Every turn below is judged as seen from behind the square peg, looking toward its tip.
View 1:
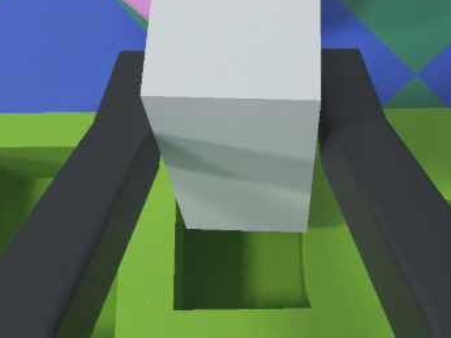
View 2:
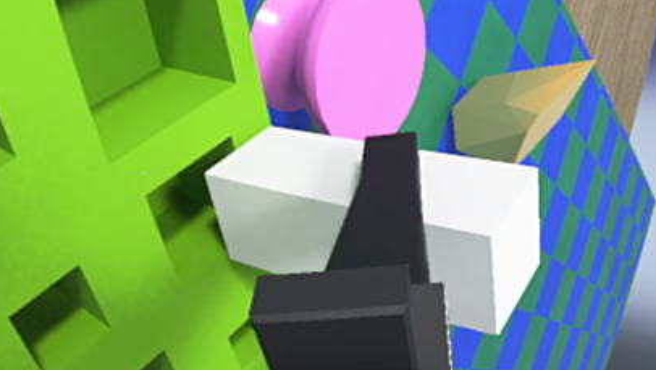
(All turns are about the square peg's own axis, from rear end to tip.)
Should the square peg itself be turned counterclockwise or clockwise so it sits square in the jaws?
Counterclockwise
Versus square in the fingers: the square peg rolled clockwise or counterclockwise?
Clockwise
